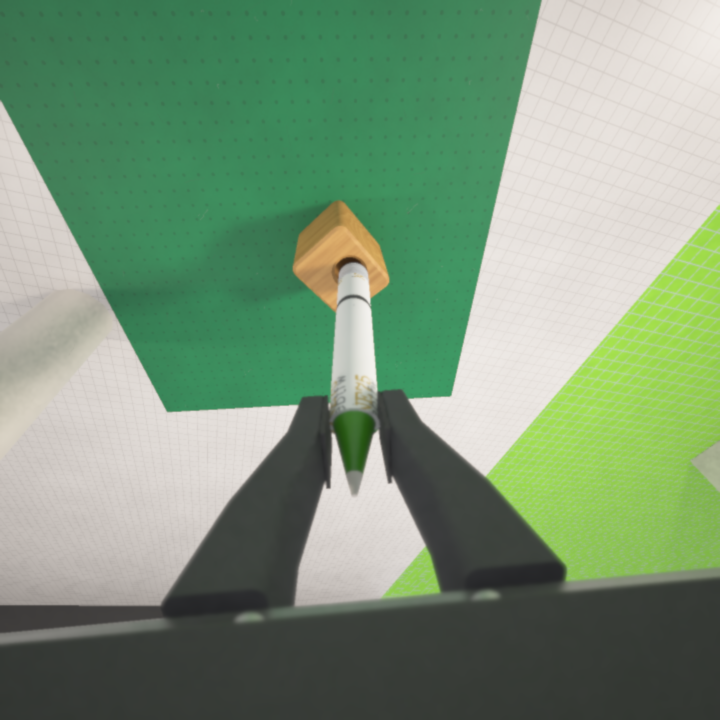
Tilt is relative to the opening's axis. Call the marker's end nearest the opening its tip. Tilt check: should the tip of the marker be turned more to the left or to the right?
left
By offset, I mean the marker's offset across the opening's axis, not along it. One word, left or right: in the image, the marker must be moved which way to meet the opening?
left
